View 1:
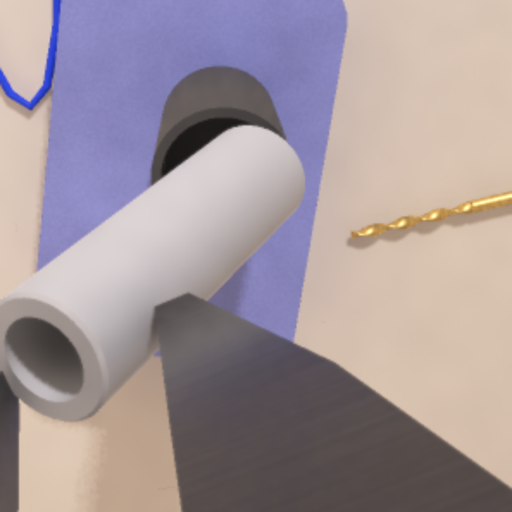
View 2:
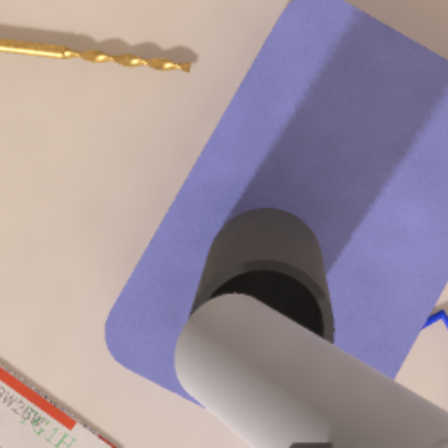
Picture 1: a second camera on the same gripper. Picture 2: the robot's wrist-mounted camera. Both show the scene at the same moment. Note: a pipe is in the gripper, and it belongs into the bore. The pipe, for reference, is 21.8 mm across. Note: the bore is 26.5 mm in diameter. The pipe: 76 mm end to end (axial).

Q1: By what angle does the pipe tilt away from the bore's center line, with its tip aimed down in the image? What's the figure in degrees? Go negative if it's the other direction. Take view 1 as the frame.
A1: -9

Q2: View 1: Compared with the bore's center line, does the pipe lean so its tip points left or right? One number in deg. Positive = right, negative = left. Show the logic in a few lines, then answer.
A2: Tip at [254, 175]
50 mm back along its center line: [131, 282]
If it were straight, that would be at [270, 256]
The difference has a component of 136.9 px left
At about 6.25 px/mm, that's 136.9 / 6.25 = 21.9 mm
Its rear end leans asin(21.9 / 50) = 26° that way, so its tip points right
Answer: +26

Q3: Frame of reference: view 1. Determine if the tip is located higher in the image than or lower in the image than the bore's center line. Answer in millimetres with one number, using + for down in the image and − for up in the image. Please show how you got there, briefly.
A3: Tip at [254, 175], bore at [222, 177]
Gap along the axis ≈ 8.6 mm
Pushed straight in, it lands at [252, 165]
Its miss has a component of 13.0 px up in the image
Scale that way ≈ 4.51 px/mm
Offset = 13.0 / 4.51 = 2.9 mm
Answer: -2.9

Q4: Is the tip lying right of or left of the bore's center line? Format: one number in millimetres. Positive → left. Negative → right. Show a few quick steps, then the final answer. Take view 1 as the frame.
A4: Tip at [254, 175], bore at [222, 177]
Gap along the axis ≈ 8.6 mm
Pushed straight in, it lands at [252, 165]
Its miss has a component of 29.1 px right
Scale that way ≈ 4.74 px/mm
Offset = 29.1 / 4.74 = 6.1 mm
Answer: -6.1
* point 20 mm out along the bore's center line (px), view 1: [224, 203]
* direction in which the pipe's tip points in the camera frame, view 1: [0.56, -0.36, 0.75]
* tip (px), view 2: [226, 347]
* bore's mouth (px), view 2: [261, 333]
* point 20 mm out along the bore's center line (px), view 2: [259, 364]
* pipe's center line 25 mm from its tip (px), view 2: [284, 389]
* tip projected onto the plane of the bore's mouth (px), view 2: [228, 334]
